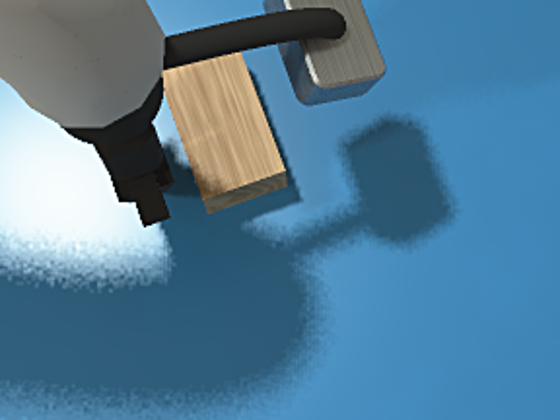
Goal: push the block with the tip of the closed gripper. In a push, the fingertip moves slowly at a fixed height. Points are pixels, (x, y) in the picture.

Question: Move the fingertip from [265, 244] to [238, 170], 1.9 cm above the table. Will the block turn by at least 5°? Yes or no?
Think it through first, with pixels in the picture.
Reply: In the picture, it goes mostly up.
The center of mass is at [222, 129].
The push's line passes through the center of mass.
Pushing up, through the center of mass, slides it with almost no turn.
Answer: No
